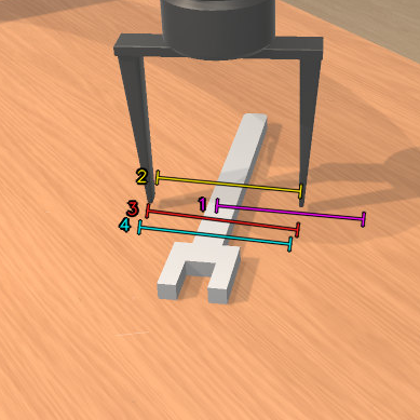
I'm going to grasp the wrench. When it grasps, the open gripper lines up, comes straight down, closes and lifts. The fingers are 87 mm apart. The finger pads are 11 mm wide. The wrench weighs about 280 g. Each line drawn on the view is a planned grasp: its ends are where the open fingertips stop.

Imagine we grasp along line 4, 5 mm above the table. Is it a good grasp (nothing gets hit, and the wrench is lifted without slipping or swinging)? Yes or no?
Yes
